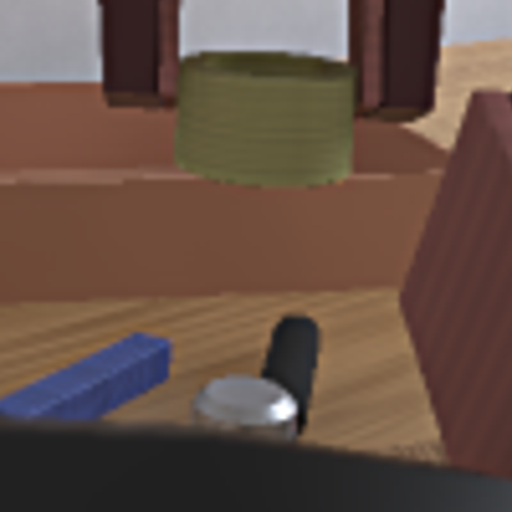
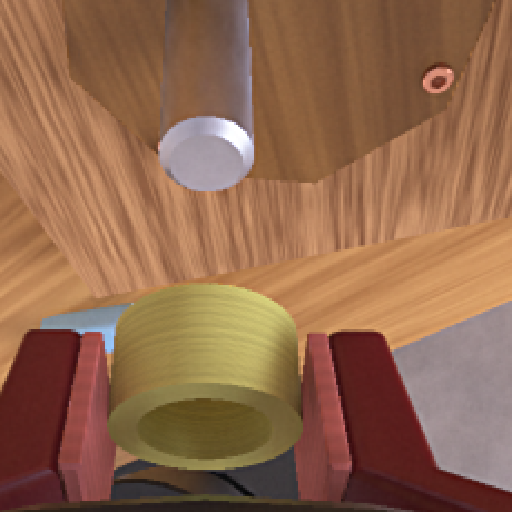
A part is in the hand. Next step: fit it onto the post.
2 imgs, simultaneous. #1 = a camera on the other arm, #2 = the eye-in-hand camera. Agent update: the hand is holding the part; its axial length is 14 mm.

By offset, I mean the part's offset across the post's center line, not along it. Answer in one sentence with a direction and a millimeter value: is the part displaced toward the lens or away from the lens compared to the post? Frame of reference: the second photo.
It is displaced 1 mm toward the lens.

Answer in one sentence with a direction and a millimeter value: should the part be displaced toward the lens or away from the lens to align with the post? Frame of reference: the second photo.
It should be displaced 1 mm away from the lens.
